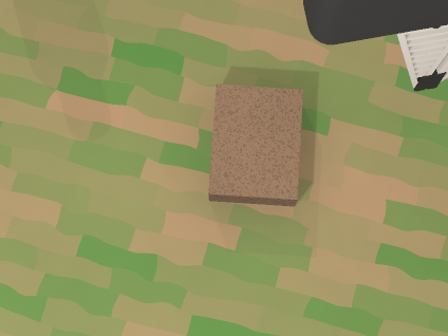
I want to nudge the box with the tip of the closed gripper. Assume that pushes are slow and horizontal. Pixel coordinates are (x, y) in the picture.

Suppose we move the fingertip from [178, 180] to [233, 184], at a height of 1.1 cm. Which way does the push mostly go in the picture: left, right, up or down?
right

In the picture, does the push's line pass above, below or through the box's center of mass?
Below it

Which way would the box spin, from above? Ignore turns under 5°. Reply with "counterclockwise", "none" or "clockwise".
counterclockwise
